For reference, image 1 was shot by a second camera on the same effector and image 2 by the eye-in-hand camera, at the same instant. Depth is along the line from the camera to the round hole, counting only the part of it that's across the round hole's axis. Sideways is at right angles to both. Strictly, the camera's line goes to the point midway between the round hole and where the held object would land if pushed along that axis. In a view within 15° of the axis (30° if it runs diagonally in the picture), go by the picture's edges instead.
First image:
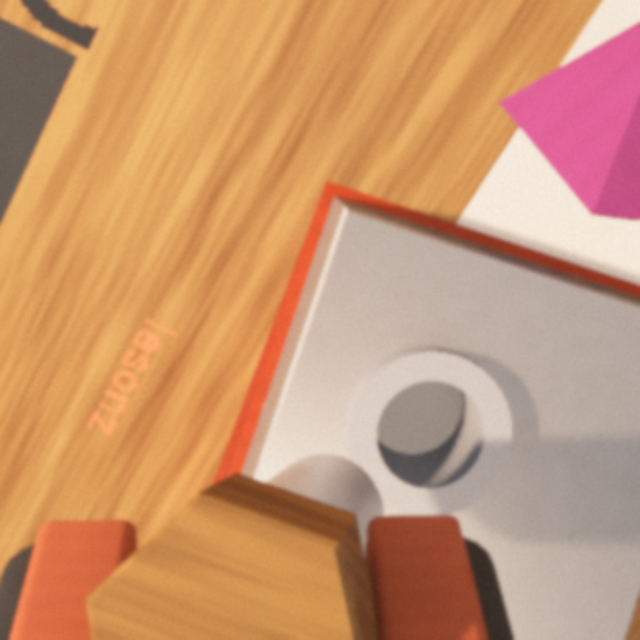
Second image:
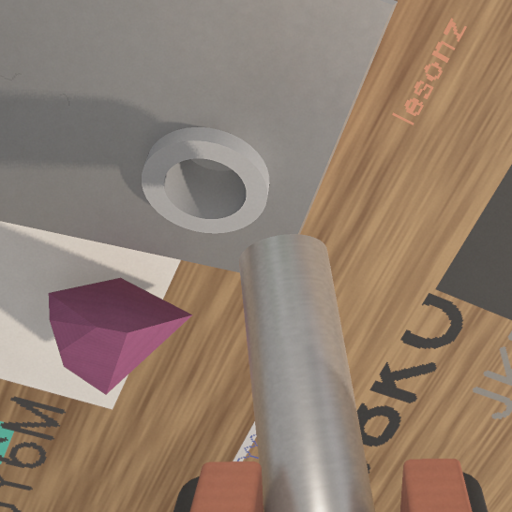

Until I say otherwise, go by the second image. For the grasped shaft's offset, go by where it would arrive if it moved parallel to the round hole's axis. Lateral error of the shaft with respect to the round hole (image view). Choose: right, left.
Right
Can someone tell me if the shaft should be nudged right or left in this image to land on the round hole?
It should be nudged left.
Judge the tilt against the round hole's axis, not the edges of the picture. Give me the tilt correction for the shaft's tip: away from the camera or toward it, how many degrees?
Away from the camera, 11°
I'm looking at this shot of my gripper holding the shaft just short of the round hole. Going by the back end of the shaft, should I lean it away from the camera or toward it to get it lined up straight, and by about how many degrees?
Toward the camera, 11°
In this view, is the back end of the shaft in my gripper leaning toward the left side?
No
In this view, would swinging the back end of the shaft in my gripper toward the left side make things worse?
No
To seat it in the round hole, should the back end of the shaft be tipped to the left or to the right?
left
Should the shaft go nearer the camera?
No
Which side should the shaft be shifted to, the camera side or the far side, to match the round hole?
The far side, 8 mm.
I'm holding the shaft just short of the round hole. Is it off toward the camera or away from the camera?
It's off toward the camera.
